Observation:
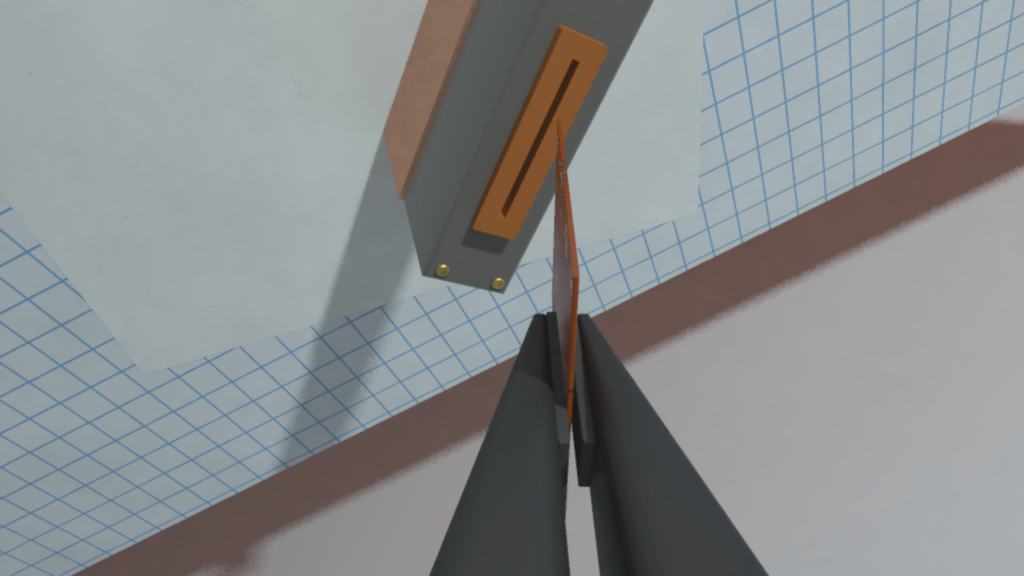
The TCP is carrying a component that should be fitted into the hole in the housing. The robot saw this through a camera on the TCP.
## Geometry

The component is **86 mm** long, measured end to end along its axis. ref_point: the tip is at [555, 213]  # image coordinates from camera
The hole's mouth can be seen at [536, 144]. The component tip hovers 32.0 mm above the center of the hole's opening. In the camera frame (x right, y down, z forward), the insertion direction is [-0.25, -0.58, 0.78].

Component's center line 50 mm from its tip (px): [561, 305]
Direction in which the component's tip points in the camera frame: [0.04, -0.50, 0.87]
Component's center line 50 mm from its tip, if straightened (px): [625, 323]
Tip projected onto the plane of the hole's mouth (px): [525, 165]
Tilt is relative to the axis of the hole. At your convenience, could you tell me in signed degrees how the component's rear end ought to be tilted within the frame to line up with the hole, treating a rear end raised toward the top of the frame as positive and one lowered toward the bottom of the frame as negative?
-6.7°
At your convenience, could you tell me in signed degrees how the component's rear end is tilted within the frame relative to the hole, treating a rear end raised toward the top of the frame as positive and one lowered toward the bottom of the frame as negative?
+6.7°
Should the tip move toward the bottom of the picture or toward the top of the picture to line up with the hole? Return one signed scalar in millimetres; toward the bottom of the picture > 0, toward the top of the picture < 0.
-7.0
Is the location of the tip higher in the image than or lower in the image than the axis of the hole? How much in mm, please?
Lower, 7.0 mm
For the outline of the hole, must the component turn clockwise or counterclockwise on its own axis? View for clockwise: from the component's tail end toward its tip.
Clockwise
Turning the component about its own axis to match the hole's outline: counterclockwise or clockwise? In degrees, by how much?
Clockwise, 24.4°
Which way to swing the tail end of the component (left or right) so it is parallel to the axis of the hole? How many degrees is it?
Right, 16.5°
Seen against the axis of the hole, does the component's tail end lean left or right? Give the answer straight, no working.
Left
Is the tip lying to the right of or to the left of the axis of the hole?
Left
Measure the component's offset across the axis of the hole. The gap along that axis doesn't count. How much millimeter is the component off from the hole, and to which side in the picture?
3.4 mm to the left
